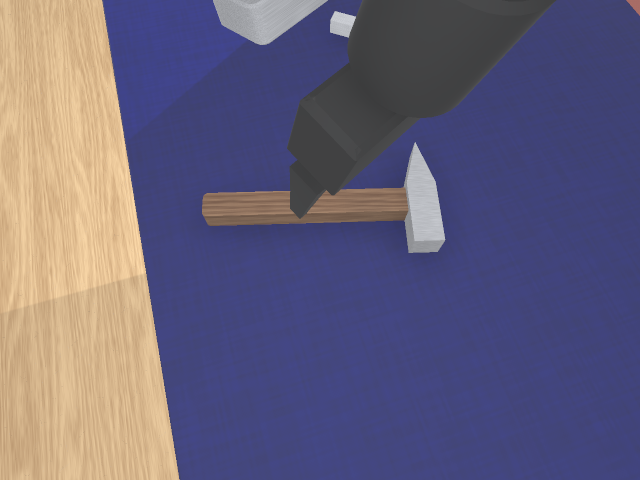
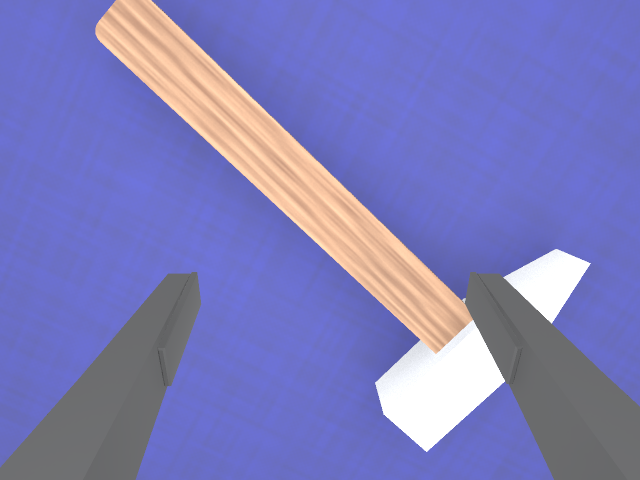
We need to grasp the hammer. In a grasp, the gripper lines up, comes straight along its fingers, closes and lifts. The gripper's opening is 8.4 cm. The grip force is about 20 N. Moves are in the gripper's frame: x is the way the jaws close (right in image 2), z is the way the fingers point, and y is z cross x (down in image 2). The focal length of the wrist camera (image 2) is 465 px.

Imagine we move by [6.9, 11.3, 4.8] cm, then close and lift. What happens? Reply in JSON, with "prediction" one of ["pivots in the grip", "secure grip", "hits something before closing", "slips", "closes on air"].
{"prediction": "slips"}
